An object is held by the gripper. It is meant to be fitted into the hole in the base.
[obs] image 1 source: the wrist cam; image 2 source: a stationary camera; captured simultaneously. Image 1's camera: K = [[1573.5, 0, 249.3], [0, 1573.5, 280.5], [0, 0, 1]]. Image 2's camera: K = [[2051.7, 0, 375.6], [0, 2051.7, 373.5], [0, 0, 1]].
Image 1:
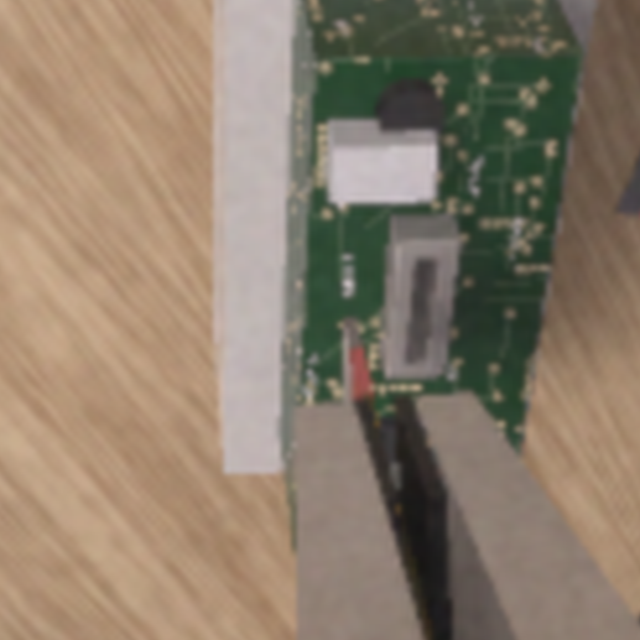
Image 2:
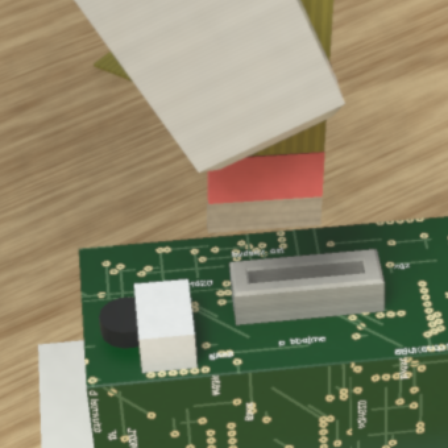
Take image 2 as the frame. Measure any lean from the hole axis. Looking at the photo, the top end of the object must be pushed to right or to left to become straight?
left
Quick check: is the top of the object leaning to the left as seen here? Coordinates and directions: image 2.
No.
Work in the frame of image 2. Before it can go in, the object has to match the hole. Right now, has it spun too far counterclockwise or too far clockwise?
counterclockwise
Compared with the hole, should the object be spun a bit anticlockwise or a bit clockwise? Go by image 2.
clockwise
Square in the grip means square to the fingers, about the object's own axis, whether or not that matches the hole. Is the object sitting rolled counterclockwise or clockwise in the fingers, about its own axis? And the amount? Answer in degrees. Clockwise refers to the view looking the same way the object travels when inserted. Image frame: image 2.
0 degrees
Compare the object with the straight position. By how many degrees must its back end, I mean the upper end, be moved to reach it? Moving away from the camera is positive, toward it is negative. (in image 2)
-4°
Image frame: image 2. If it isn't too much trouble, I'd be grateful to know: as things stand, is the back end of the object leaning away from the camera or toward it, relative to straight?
Away
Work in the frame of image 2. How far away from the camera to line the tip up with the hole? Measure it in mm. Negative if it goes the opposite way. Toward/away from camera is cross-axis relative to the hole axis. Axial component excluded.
10.5
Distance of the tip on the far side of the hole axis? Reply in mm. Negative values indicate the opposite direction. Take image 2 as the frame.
-10.5
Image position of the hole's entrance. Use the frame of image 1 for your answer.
(422, 312)
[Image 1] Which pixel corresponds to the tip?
(349, 367)
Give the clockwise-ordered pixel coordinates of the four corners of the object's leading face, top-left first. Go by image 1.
(342, 319), (354, 317), (355, 413), (344, 415)
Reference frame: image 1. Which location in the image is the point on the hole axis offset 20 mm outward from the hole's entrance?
(453, 439)
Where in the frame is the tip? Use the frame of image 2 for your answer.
(263, 226)
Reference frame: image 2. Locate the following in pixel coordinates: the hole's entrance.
(306, 270)
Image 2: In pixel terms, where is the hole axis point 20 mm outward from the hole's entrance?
(302, 140)
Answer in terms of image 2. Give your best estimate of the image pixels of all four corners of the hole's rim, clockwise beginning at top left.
(247, 269), (362, 259), (365, 271), (249, 282)
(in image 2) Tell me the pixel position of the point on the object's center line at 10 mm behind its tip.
(266, 153)
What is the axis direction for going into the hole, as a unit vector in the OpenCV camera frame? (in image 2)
[0.00, 0.74, 0.67]
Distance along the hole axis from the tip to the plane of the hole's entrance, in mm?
15.6 mm
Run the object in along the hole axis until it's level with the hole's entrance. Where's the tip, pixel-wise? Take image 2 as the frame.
(268, 327)
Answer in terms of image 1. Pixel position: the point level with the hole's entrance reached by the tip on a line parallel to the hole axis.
(332, 272)
